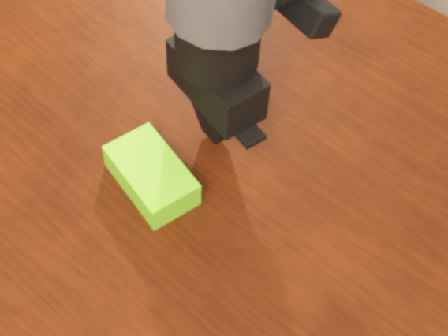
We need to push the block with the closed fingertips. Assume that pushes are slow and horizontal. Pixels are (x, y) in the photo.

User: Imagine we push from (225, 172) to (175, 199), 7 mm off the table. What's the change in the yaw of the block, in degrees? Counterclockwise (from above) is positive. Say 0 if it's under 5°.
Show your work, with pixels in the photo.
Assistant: In the photo, it goes mostly left.
The center of mass is at (151, 175).
The push's line passes below the center of mass.
Pushing left, below the center of mass, turns it clockwise.
Answer: -24
